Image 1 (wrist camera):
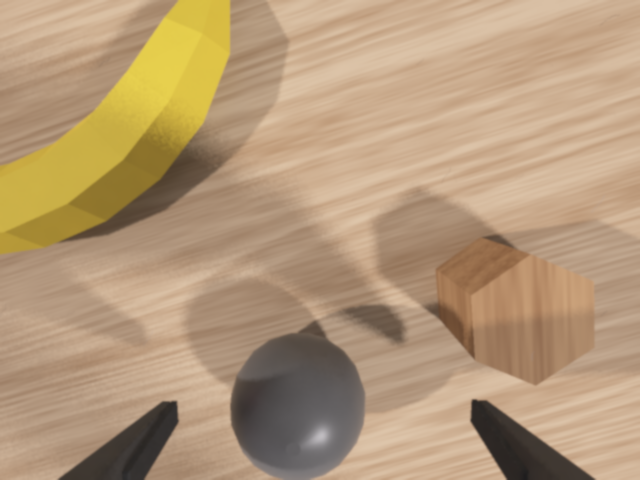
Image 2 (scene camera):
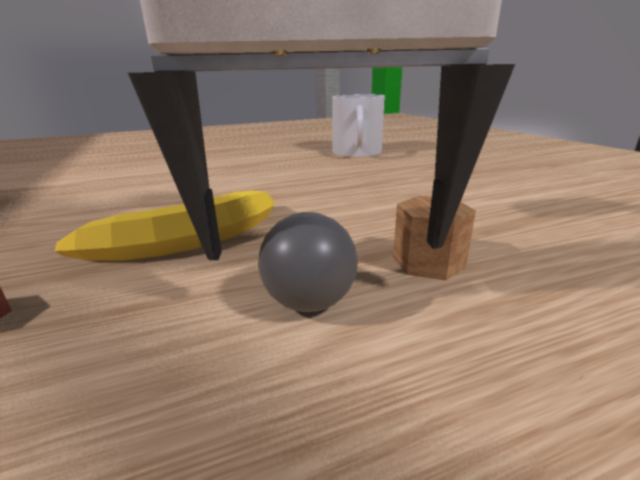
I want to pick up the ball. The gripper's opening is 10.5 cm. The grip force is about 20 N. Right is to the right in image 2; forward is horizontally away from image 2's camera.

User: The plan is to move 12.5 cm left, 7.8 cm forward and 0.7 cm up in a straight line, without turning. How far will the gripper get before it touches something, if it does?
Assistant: All the way
